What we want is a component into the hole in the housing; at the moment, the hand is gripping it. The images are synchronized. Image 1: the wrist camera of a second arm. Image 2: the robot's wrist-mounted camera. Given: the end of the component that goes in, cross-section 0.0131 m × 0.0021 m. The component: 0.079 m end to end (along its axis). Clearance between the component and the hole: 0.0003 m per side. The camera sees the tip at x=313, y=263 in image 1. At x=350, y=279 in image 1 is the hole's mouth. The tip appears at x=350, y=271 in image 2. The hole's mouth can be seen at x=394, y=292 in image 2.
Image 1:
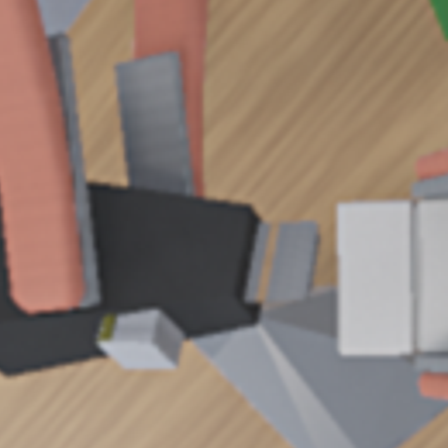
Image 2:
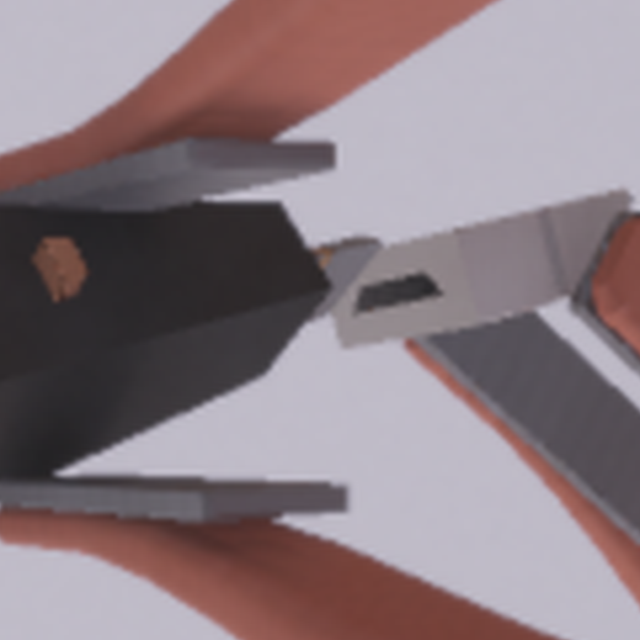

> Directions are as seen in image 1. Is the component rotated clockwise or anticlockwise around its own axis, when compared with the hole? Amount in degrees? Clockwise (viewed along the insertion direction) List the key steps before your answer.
Across its tip, its midline runs from x=307, y=299 to x=319, y=227
Matched to the hole, that would run from x=314, y=304 to x=312, y=222
So it's rolled about 27° anticlockwise
So: 27 deg anticlockwise
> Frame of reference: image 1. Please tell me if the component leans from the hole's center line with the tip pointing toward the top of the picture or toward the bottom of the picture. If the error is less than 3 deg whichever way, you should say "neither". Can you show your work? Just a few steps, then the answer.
Tip at x=313, y=263
30 mm back along its center line: x=129, y=269
If it were straight, that would be at x=129, y=269
The difference has a component of 0.0 px toward the bottom of the picture
At about 6.6 px/mm, that's 0.0 / 6.6 = 0.0 mm
Its back end leans asin(0.0 / 30) = 0° that way
So: neither
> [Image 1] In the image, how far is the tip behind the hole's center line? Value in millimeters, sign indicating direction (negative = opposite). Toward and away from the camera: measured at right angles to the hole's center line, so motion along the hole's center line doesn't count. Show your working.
Image 1: tip at x=313, y=263, hole at x=350, y=279
Image 2: tip at x=350, y=271, hole at x=394, y=292
Let g be the gap along the axis, d the offset away from image 1's camera, and s the offset downward in image 1
s ≈ -2.4 mm
In image 1 it looks 5.2 mm out along the axis: 0.94 g - 0.33 d = 5.2
In image 2 it looks -3.0 mm across the axis (down is positive): -1.0 d - 0.06 s = -3.0
Solving: g = 6.6 mm, d = 3.1 mm
So: 3.1
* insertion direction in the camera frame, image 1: [0.95, -0.02, -0.31]
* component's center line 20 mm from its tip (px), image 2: x=175, y=314
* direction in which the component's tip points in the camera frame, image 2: [0.85, -0.20, 0.48]
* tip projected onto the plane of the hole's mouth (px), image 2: x=404, y=258
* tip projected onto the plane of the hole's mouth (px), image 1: x=357, y=261
